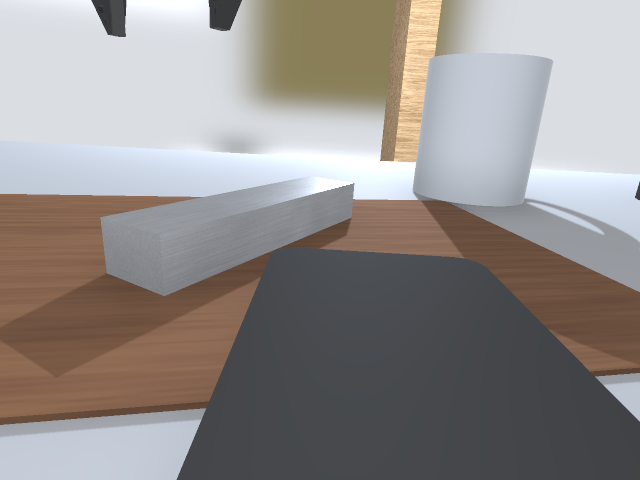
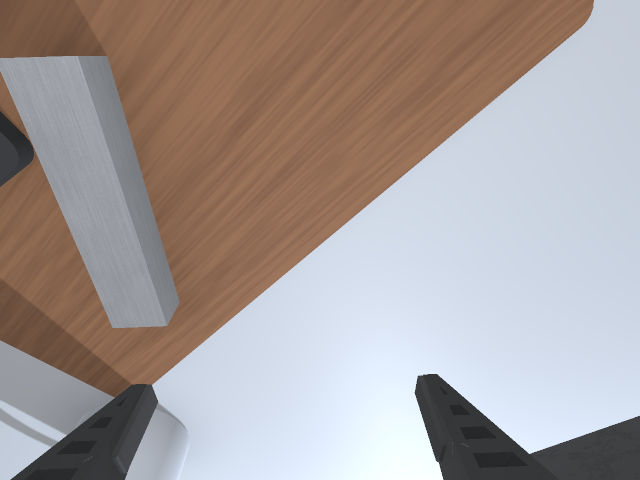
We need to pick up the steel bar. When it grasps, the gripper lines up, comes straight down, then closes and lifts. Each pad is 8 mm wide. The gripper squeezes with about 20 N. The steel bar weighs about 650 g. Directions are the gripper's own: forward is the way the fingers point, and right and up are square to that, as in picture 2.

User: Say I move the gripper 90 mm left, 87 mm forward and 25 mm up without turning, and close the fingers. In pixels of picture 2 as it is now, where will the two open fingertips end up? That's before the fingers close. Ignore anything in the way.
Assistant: (31, 211) and (193, 207)

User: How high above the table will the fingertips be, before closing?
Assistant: 9 mm

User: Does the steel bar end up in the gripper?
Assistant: Yes

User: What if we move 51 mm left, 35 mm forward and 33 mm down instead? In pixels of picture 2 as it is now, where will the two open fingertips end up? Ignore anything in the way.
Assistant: (91, 374) and (271, 368)
